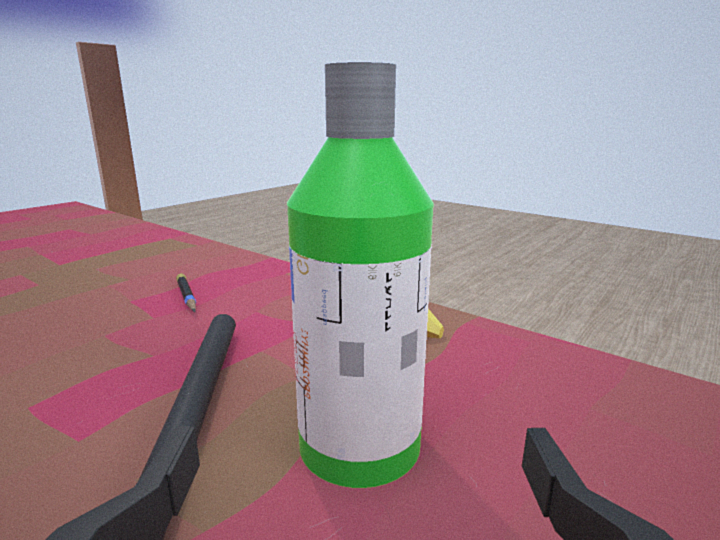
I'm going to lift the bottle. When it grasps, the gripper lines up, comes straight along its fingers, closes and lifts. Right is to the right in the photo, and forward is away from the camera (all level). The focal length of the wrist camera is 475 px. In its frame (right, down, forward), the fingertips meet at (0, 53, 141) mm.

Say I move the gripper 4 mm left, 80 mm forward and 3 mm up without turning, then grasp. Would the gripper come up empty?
No
